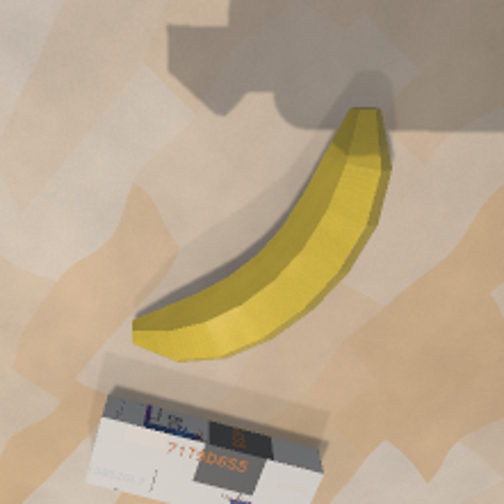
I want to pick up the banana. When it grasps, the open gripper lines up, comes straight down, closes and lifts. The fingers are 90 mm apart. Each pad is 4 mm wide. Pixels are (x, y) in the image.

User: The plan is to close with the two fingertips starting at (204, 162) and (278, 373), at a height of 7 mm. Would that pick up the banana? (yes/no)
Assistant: yes
